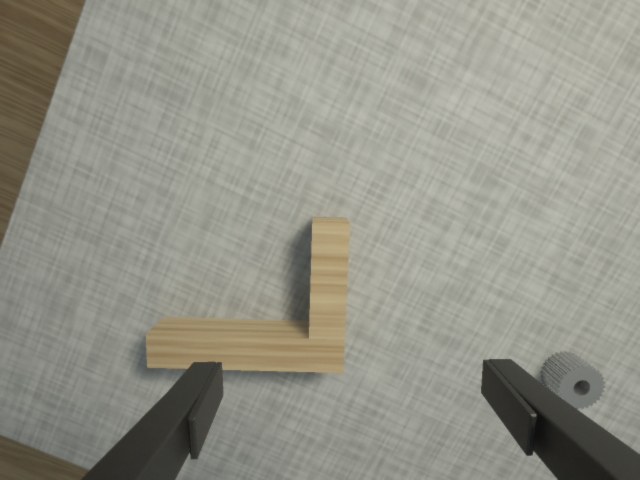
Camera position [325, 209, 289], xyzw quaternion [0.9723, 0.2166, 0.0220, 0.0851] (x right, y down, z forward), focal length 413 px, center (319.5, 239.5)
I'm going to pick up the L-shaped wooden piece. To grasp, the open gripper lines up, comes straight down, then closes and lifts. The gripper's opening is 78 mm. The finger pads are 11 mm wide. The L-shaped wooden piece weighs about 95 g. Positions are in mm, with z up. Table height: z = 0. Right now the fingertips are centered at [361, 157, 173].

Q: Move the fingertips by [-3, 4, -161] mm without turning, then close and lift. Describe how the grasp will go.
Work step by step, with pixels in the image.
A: Open fingertips: [274, 252] and [388, 251]
Their height above the table: 13 mm
Way in: clear.
The fingers overlap it by 19 mm from their tips.
Width at the pads: 23 mm
Once gripped, the pads press on it head-on.
Weight: about 95 g
Center of mass: [278, 318], 59 mm horizontally from the middle of where it's gripped
The pads can hold that.
Answer: It's held firmly, and lifts cleanly.
